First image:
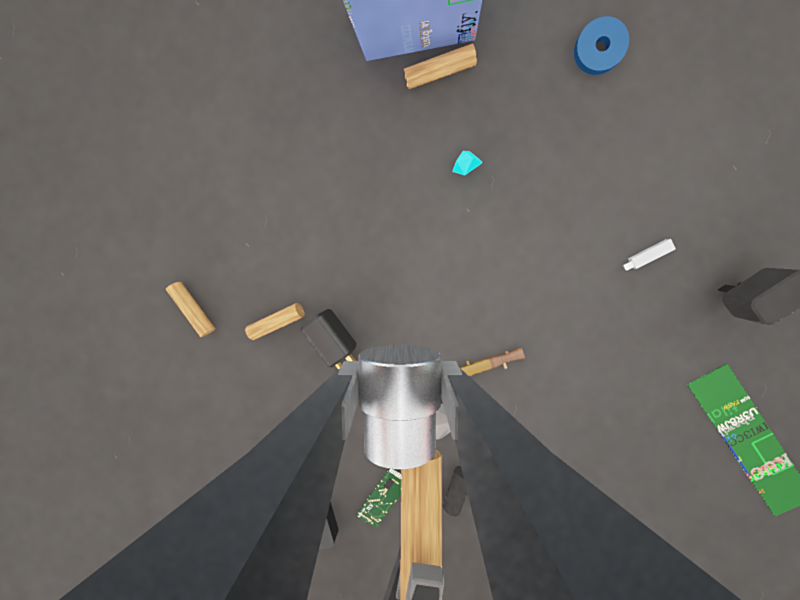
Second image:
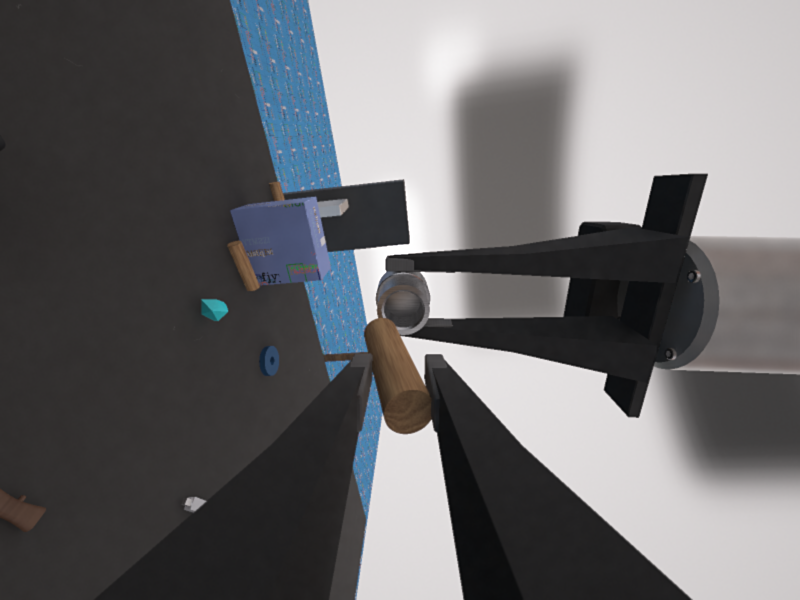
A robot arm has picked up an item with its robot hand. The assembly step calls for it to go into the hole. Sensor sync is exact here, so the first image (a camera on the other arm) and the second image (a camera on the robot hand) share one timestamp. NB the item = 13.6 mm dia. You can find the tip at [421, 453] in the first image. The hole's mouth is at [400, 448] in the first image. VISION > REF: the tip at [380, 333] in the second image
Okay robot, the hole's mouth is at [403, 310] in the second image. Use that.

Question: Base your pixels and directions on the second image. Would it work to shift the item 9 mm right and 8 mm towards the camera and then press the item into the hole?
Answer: No. Tilt the item's back end 11° left, pivoting on its tip. Then make that move, and slide it straight in.
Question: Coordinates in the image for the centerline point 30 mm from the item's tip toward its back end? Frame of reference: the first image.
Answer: [421, 547]
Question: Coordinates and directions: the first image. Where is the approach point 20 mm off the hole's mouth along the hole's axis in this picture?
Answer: [400, 507]
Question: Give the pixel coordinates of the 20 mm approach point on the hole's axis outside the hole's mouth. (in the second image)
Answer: [403, 329]
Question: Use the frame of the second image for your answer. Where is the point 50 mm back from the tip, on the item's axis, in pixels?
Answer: [407, 407]
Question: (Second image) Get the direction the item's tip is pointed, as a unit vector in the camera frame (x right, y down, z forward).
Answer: [-0.20, -0.30, 0.93]
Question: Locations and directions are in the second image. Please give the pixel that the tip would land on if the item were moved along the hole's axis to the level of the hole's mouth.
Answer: [381, 326]
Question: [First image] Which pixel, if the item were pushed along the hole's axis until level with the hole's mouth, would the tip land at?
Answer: [421, 433]
